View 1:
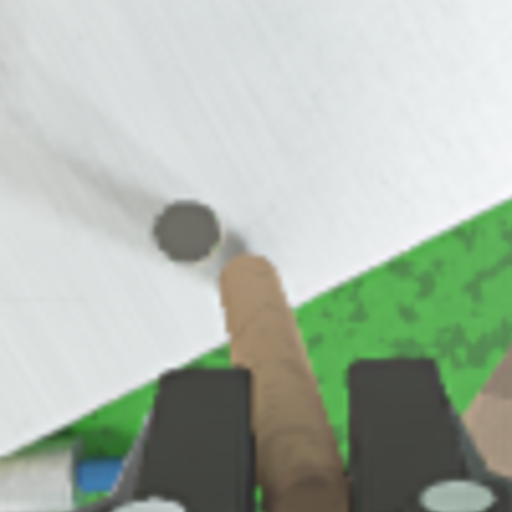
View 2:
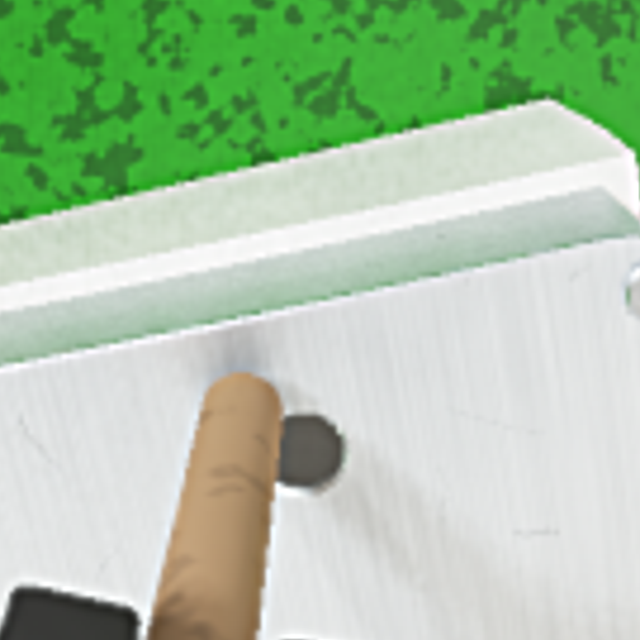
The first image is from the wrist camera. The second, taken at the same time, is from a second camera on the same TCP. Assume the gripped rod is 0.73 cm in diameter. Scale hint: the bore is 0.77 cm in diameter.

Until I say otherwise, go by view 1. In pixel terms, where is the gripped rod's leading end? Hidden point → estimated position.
[248, 282]
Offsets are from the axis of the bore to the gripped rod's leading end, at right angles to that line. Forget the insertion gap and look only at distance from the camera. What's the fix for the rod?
Move it toward the camera.
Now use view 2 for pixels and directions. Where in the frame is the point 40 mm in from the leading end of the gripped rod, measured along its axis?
[202, 635]
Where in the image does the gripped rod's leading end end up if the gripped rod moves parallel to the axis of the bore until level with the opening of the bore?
[241, 391]
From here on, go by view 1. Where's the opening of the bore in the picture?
[186, 234]
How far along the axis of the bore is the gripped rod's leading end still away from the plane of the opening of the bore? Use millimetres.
4.1 mm
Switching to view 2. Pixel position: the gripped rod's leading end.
[242, 408]
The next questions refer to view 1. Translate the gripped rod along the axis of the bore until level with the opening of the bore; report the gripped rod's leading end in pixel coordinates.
[249, 271]
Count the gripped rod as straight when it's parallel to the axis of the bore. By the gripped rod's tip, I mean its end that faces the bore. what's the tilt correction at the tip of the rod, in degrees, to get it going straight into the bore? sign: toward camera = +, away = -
+2°
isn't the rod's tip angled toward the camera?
no
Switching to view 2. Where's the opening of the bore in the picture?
[303, 455]
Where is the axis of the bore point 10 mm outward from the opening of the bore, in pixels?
[312, 501]
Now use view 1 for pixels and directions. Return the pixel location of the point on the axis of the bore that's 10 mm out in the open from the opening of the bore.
[180, 259]
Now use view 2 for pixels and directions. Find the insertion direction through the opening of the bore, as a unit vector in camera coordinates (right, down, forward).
[-0.03, -0.23, 0.97]
